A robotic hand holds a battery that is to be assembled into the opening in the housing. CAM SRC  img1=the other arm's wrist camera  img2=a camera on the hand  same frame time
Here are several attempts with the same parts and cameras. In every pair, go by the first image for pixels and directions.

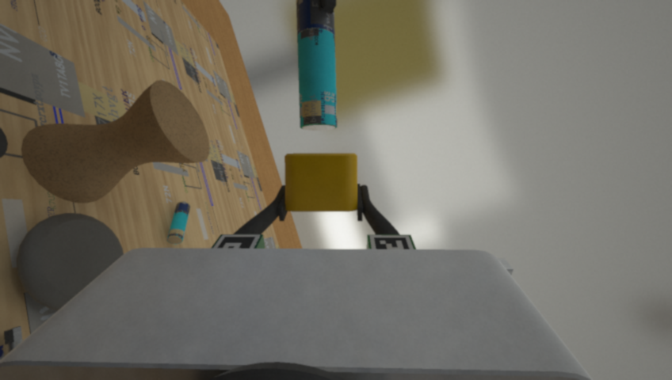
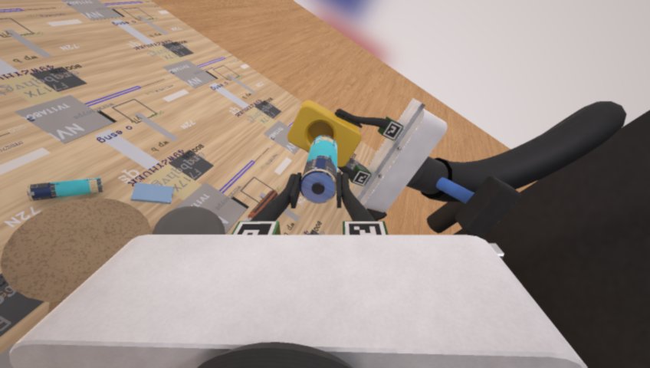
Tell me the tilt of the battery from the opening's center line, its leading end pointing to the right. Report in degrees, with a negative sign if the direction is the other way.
1
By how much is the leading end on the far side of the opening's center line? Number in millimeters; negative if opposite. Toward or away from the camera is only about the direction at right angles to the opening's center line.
-5.4
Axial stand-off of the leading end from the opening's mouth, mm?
15.2 mm

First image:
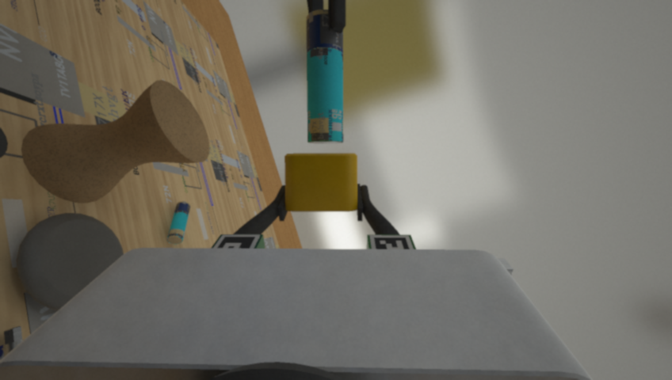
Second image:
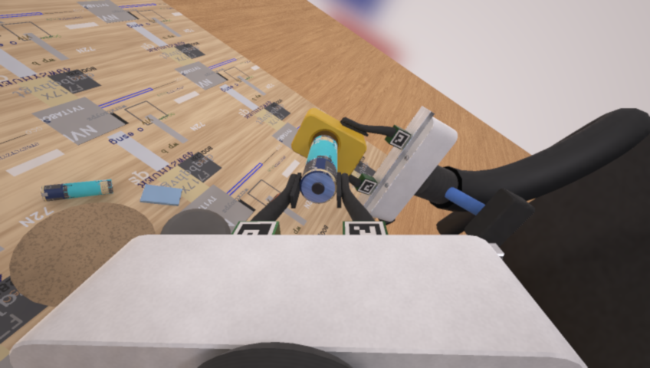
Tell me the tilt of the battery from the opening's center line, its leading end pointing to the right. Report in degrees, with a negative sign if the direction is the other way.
0
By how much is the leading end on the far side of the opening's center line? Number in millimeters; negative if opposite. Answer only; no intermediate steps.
0.0
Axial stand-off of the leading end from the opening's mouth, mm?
7.2 mm

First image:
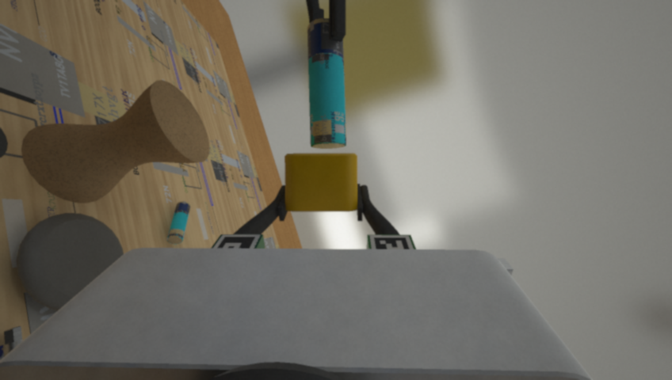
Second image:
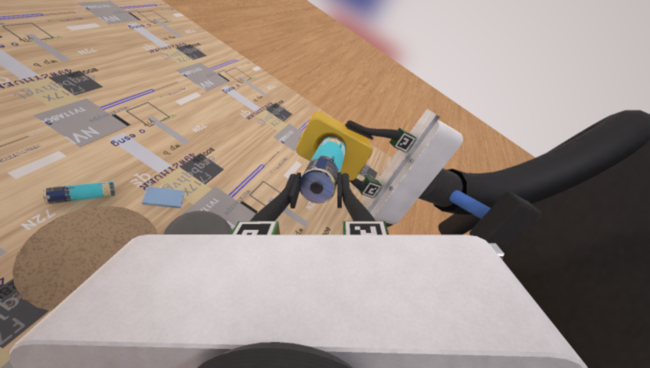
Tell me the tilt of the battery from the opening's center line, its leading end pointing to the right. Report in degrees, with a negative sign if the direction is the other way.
1
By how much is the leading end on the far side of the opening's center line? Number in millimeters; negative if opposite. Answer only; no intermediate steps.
-1.6
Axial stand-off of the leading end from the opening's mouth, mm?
5.1 mm

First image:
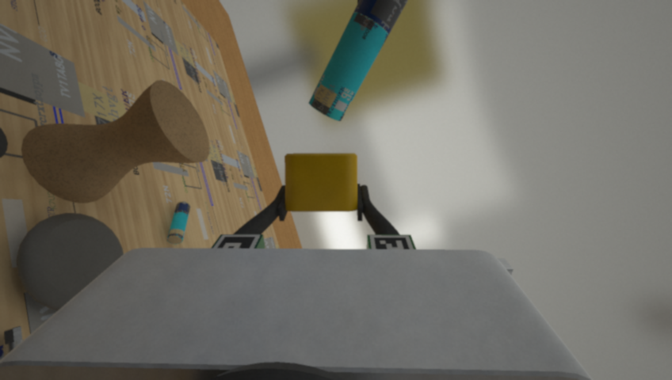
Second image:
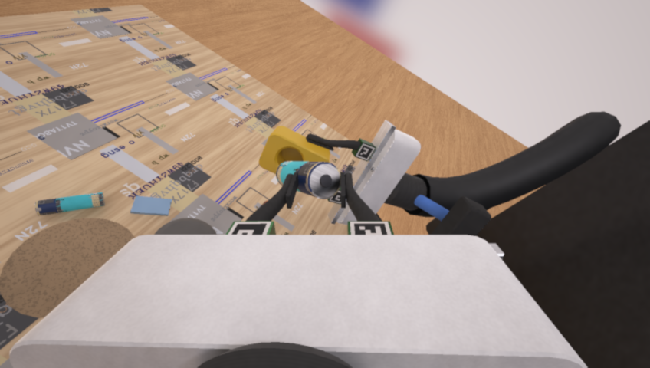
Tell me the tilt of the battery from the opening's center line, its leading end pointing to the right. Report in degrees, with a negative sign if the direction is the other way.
-29
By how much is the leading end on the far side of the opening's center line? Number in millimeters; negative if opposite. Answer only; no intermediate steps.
-3.6
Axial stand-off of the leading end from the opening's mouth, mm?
24.3 mm

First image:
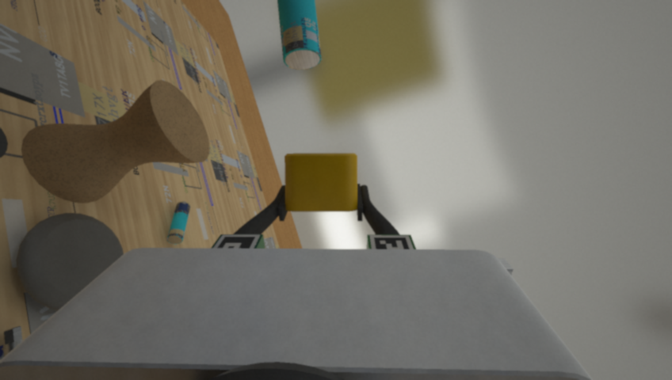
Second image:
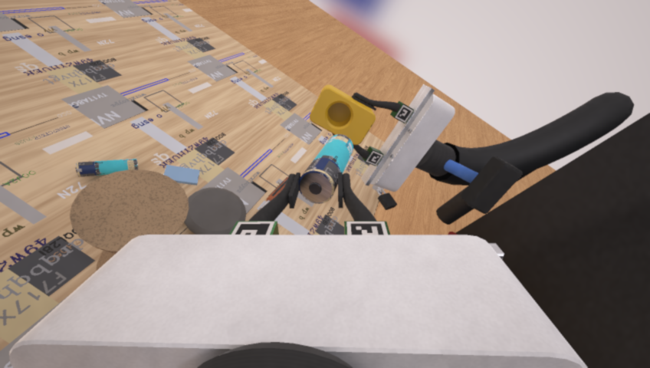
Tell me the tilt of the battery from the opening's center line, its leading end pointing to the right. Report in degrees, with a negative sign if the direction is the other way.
5
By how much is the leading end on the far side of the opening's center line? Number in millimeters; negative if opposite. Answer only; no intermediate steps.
-6.3
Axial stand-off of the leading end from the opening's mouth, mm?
51.8 mm

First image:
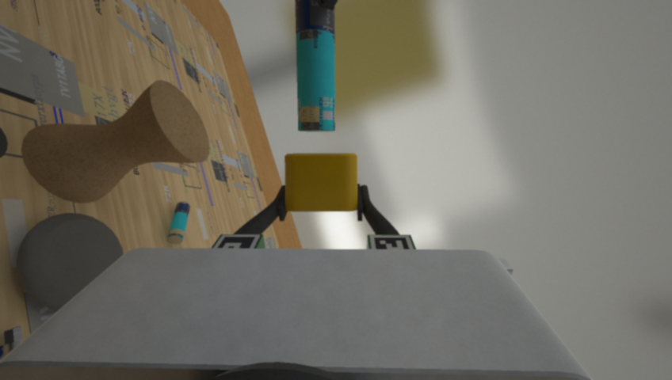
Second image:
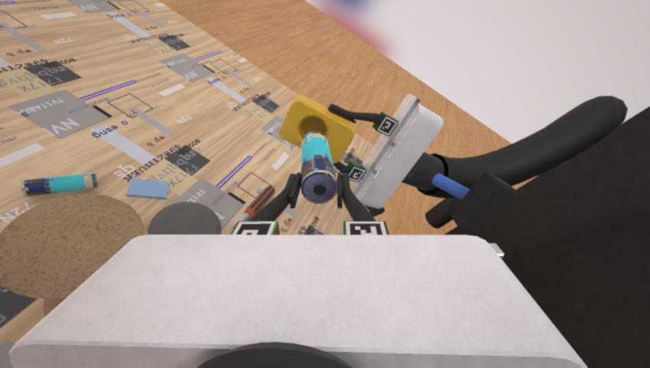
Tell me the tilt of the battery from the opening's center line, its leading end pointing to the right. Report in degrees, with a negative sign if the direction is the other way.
0
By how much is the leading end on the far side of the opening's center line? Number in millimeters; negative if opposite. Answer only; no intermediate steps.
-4.3
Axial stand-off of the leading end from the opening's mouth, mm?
13.4 mm
